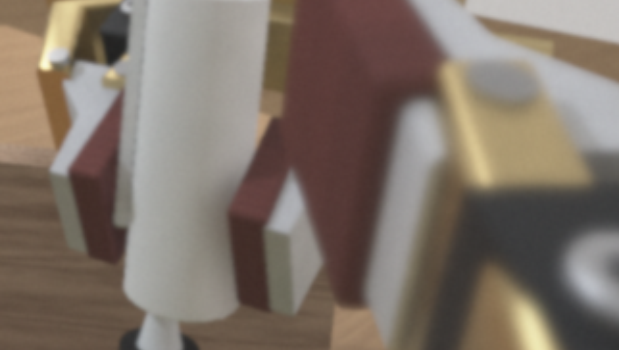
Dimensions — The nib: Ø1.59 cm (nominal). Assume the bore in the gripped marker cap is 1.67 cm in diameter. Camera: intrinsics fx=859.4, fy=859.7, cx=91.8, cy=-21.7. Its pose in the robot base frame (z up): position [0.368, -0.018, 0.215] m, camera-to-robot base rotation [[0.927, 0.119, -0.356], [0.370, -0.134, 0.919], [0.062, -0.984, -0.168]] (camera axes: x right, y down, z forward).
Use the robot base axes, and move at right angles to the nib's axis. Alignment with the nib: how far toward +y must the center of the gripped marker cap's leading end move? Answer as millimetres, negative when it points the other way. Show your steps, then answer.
Move to the right ≈ -3.0 mm, along [0.97, 0.24, 0.00]
Move away from the viewer ≈ 1.2 mm, along [-0.24, 0.97, -0.09]
y: -3.0 × 0.24 + 1.2 × 0.97 = 0.4 mm
Final answer: 0.4
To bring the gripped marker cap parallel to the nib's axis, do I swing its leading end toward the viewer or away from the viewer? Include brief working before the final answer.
If it were straight, the gripped marker cap would be seen about 66° from end-on
It's seen about 64° from end-on
Its back end leans 66 - 64 = 2° toward the viewer, so its leading end points away from the viewer
Final answer: Toward
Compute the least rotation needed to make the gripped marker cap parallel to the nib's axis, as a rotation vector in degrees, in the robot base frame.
[-2, -1, 0]
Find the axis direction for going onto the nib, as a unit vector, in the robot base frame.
[0.02, -0.09, -1.00]
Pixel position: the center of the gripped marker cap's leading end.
(181, 293)
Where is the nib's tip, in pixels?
(162, 308)
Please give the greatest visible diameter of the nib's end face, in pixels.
27
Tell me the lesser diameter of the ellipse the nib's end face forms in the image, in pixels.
12
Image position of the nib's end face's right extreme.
(176, 310)
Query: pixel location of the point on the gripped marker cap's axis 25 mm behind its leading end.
(194, 155)
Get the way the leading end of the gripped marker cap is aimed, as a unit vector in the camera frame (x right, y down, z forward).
[-0.08, 0.99, 0.12]
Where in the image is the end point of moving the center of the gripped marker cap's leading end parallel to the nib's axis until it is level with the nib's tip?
(179, 314)
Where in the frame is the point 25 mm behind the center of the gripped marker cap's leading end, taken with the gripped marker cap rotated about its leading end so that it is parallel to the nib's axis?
(193, 153)
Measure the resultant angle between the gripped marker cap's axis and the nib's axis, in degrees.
2
